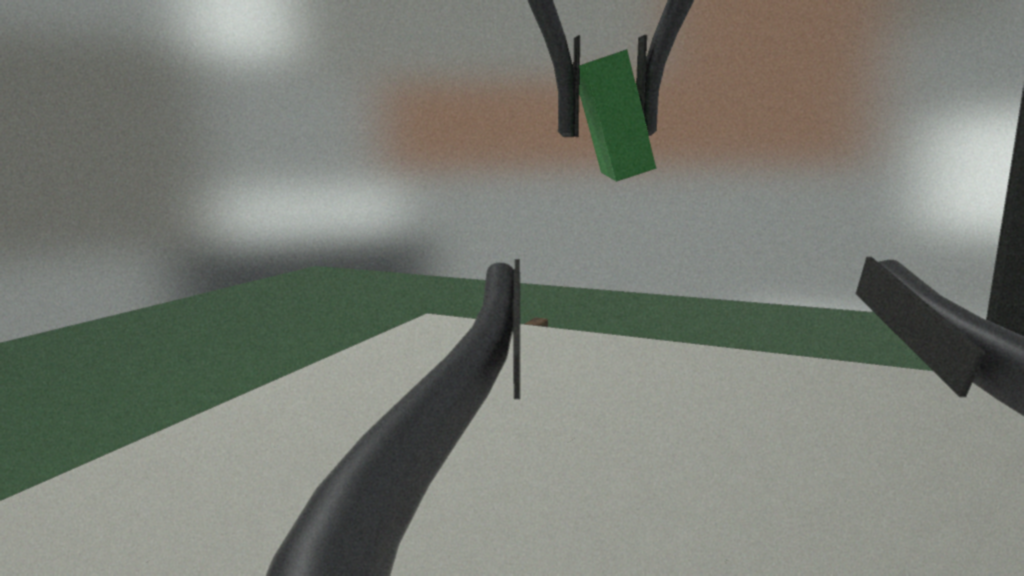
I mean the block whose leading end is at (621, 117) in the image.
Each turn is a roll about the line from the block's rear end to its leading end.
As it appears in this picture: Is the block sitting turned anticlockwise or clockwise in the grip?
anticlockwise

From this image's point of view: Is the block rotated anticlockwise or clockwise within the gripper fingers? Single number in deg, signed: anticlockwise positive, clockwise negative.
17

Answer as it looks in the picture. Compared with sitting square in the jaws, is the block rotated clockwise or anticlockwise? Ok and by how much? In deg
anticlockwise, 17°

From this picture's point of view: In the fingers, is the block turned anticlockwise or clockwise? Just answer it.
anticlockwise
